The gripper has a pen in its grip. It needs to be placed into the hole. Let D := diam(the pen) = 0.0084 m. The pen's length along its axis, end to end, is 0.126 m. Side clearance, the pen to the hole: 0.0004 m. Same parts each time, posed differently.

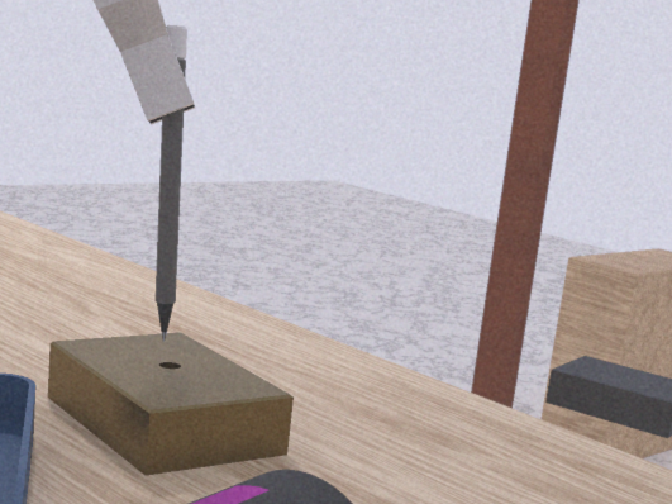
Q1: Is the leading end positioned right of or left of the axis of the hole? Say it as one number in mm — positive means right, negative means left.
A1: -3.3
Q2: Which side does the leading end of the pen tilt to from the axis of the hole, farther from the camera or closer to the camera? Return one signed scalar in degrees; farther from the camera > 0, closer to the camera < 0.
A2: 0
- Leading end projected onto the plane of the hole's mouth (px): (162, 361)
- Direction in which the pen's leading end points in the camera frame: [-0.08, 0.96, 0.28]

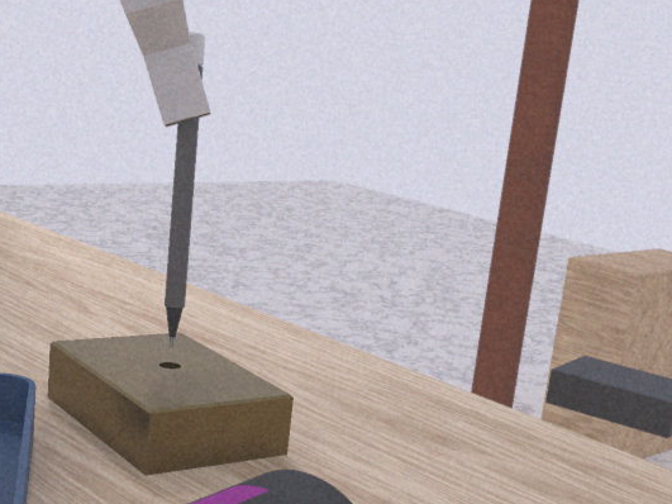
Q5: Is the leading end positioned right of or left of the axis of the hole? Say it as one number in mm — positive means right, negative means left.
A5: 0.0
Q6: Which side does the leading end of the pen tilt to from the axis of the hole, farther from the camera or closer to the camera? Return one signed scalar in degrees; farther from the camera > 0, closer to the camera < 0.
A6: -9
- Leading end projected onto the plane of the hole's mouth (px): (170, 365)
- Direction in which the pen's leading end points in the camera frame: [-0.09, 0.99, 0.13]
